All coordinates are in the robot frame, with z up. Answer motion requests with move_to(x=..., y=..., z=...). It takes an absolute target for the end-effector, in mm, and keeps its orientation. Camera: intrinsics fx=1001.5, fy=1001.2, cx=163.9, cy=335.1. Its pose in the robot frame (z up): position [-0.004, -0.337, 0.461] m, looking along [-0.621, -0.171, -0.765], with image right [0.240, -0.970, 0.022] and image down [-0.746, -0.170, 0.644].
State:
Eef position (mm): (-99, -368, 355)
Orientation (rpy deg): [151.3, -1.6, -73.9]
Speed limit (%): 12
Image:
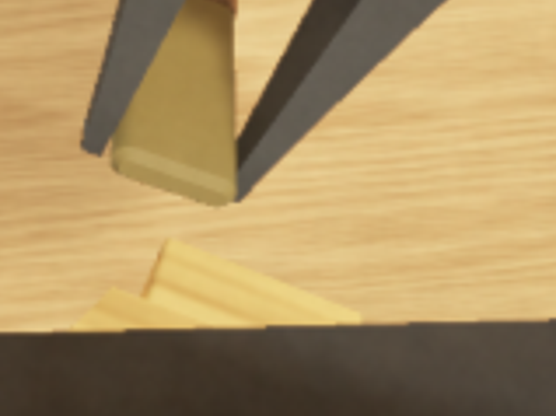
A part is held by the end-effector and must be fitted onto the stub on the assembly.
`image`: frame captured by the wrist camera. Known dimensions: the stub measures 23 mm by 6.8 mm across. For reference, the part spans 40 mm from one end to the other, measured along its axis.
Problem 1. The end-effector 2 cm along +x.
move_to(x=-79, y=-368, z=355)

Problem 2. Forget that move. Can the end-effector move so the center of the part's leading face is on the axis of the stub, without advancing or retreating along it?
move_to(x=-100, y=-356, z=355)
